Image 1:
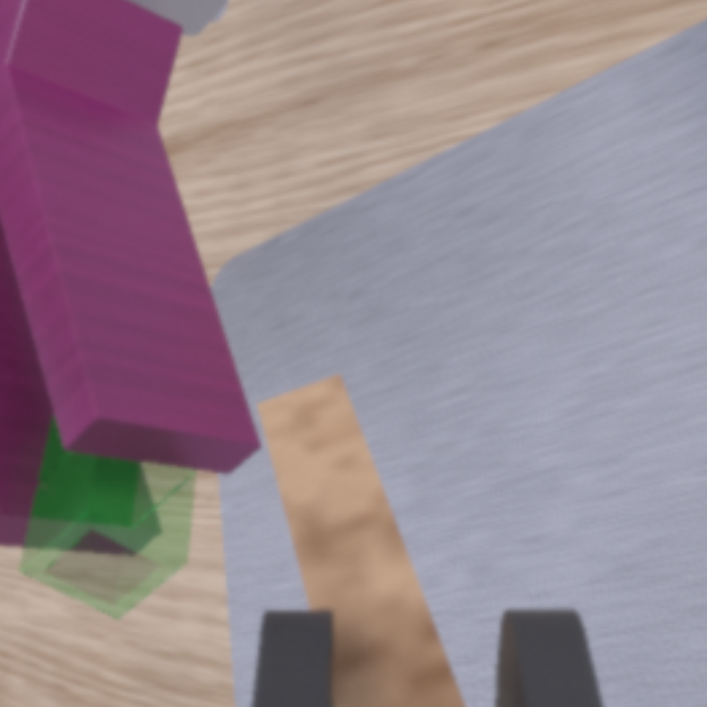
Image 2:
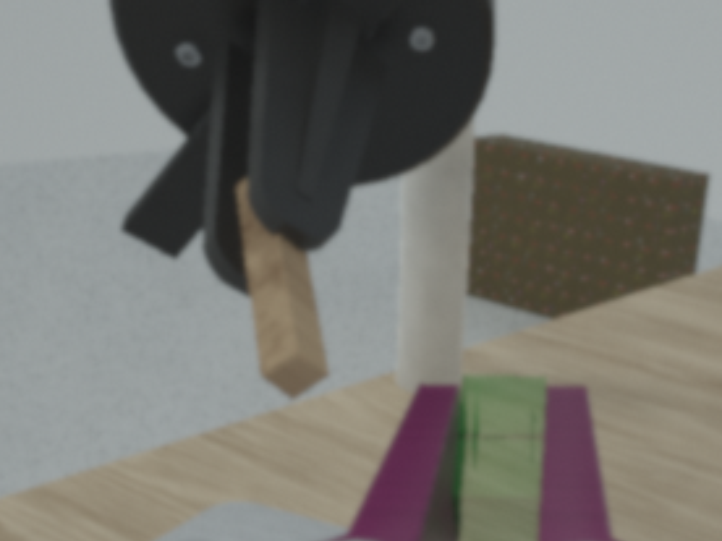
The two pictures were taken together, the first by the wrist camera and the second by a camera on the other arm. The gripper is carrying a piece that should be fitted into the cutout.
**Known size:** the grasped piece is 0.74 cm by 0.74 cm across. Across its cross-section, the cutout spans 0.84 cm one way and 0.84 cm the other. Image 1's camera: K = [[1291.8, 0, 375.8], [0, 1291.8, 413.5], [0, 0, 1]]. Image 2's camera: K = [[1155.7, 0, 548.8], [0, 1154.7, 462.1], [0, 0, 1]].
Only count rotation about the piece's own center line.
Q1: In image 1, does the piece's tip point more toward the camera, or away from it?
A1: Away
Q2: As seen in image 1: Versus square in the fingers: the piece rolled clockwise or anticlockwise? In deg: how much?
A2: Anticlockwise, 17 deg
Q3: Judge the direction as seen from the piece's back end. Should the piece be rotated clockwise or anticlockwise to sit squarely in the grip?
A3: Clockwise
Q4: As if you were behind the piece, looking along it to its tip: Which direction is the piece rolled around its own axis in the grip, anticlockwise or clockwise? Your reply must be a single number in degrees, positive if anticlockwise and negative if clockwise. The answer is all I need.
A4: 17
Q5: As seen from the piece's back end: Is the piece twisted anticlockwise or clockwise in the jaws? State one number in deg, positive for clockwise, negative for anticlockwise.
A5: -17
